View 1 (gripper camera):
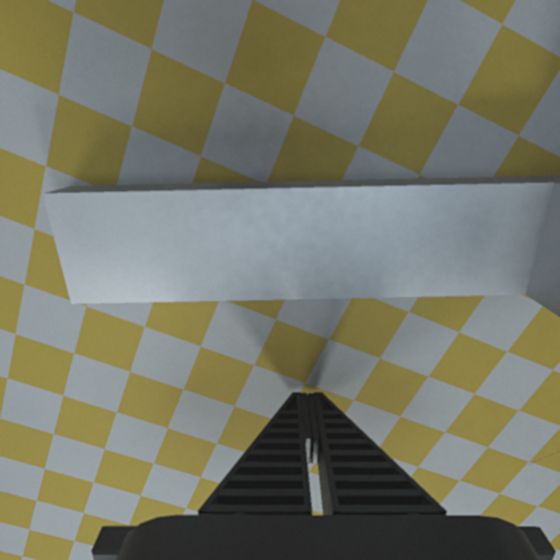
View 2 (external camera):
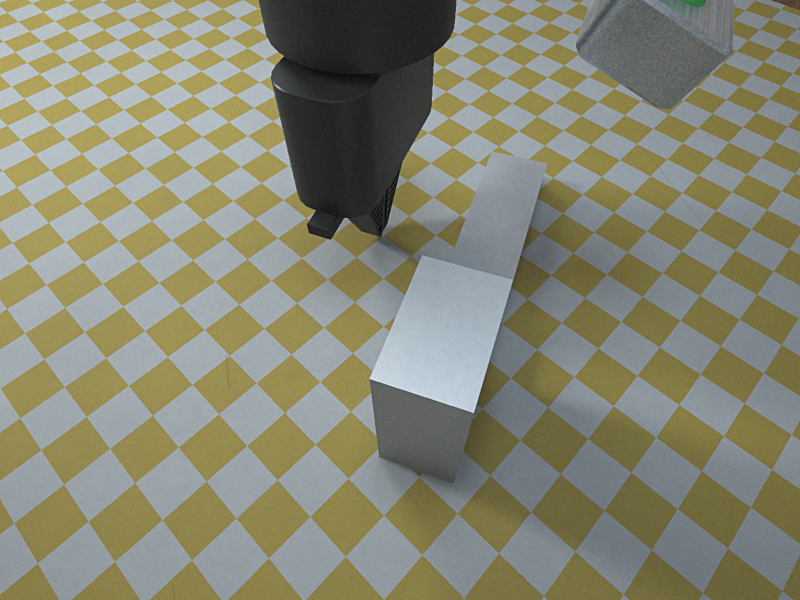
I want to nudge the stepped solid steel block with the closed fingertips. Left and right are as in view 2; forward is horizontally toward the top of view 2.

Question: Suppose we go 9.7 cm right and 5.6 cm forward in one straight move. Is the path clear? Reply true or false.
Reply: false
